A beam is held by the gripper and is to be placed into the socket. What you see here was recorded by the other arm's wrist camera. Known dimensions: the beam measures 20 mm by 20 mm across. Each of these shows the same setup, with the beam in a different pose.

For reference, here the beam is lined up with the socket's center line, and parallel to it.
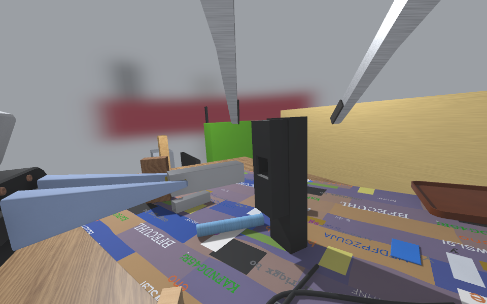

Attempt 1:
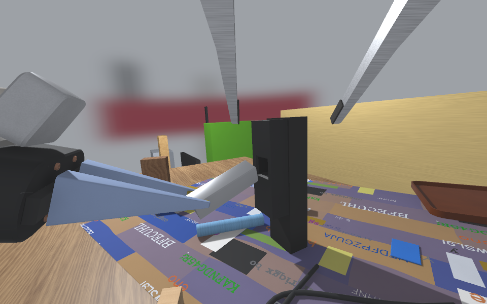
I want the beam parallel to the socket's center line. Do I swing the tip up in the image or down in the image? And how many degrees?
20° down

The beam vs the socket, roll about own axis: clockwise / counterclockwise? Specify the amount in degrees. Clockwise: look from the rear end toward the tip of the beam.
18° clockwise

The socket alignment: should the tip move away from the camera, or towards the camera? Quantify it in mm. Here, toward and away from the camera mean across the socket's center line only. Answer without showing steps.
0.6 mm towards
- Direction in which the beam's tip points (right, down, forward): [0.79, -0.46, 0.40]

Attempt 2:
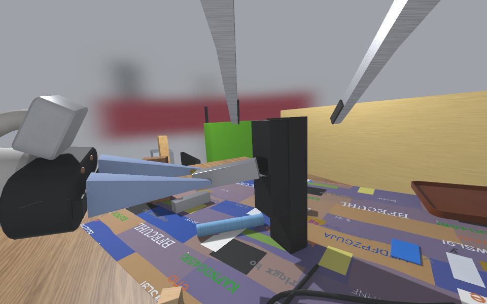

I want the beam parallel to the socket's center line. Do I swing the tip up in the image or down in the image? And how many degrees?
1° down

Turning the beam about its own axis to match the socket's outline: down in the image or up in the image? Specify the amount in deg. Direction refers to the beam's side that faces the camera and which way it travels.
2° down

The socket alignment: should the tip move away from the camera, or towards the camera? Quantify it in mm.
2.3 mm away
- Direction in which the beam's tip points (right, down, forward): [0.97, -0.21, -0.14]

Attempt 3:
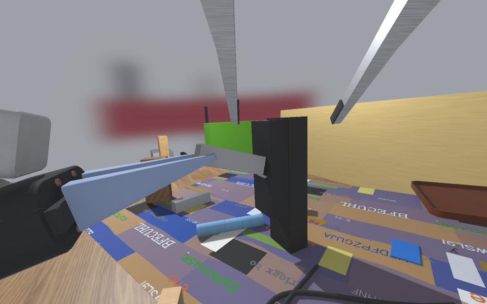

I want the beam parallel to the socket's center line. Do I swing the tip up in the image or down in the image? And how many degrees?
17° up

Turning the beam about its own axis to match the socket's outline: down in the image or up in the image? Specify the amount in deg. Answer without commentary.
5° down

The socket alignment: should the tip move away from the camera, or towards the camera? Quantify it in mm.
1.3 mm away
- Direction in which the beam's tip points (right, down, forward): [0.86, 0.18, 0.47]

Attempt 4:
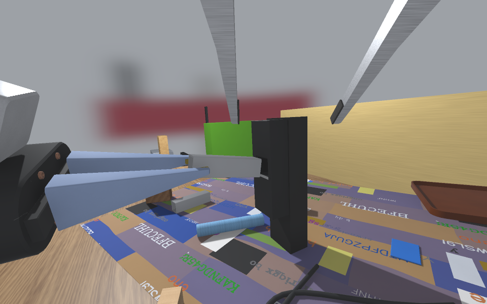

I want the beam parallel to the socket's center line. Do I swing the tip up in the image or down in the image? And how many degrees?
10° up

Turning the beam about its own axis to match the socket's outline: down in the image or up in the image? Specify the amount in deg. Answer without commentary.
0°

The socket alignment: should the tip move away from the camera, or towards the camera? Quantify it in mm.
2.1 mm away
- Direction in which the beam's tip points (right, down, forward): [0.89, 0.05, 0.46]
